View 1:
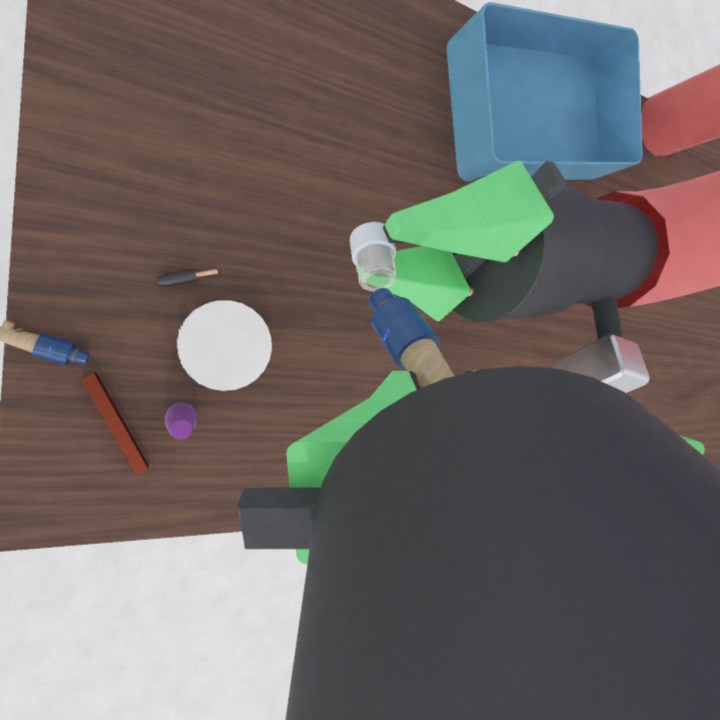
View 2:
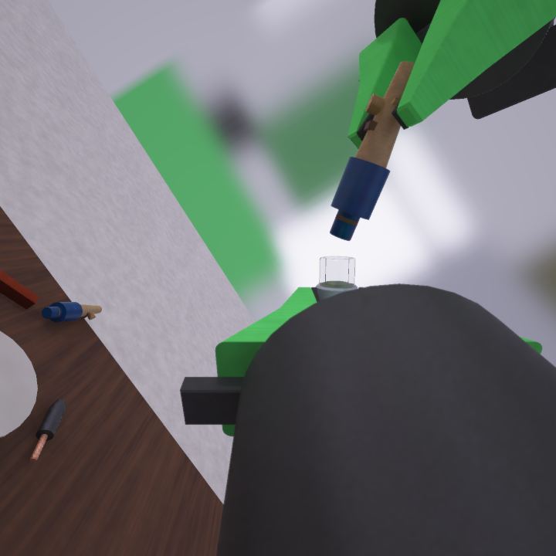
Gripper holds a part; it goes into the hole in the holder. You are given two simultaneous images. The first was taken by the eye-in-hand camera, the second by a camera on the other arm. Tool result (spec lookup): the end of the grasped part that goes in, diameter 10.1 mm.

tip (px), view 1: [379, 297]
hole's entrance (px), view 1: [378, 280]
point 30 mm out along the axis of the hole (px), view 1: [388, 344]
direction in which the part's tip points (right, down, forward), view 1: [-0.39, -0.70, 0.59]
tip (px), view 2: [339, 236]
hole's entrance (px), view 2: [337, 257]
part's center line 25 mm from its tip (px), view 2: [362, 181]
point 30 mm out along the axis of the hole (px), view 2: [339, 188]
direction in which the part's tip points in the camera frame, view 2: [-0.33, 0.89, 0.31]
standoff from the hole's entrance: 9.1 mm
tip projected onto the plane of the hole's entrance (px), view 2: [339, 257]
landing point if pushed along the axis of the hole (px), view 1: [376, 278]

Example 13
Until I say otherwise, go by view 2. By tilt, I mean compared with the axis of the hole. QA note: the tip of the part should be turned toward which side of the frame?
Right

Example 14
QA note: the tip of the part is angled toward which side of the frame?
Left

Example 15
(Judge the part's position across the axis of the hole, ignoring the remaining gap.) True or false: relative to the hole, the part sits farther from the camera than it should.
True

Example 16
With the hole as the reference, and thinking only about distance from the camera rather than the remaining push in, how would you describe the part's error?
Further from the camera than the target

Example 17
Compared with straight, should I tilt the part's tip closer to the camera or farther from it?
Closer to the camera.
